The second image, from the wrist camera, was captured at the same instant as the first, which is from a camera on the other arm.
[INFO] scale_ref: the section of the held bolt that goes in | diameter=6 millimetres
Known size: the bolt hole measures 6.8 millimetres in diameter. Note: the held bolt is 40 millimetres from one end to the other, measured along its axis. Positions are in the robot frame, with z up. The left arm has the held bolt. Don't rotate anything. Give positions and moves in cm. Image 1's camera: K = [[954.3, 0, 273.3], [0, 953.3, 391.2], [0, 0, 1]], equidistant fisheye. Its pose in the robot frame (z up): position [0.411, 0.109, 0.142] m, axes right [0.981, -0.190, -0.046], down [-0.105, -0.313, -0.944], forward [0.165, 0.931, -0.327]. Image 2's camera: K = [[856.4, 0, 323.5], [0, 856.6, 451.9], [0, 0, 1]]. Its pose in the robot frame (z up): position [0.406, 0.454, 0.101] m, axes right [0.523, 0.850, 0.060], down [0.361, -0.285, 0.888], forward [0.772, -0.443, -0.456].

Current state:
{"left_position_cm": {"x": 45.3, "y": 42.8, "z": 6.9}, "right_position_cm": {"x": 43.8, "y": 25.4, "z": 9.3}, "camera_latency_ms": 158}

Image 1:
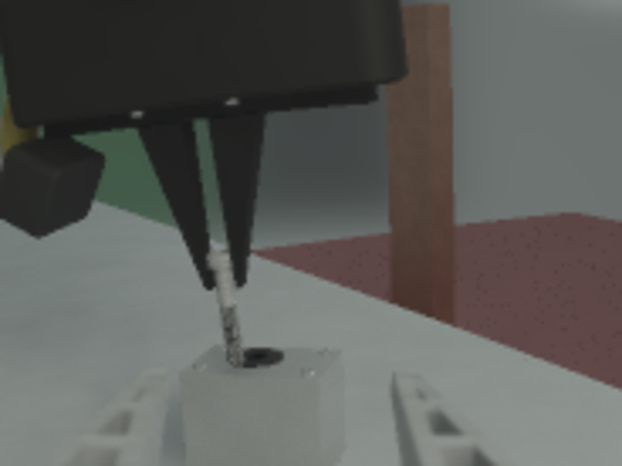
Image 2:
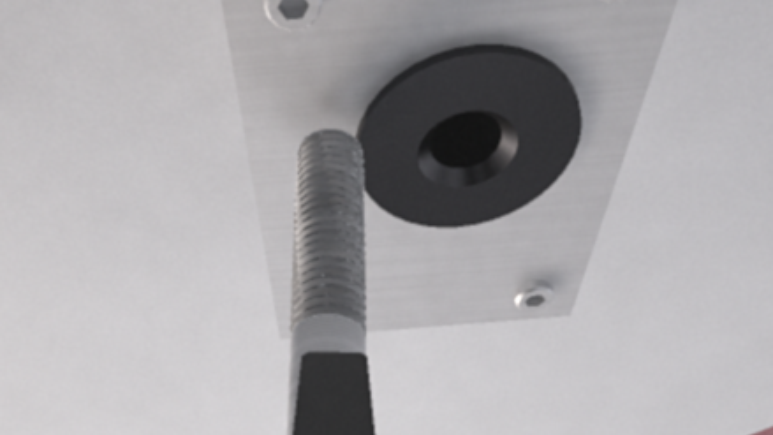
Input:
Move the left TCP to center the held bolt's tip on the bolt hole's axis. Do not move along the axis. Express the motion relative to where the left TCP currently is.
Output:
{"x": 0.8, "y": 1.0, "z": 0.0}
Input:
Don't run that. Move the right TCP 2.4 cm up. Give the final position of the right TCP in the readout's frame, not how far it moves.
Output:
{"x": 43.8, "y": 25.4, "z": 11.7}
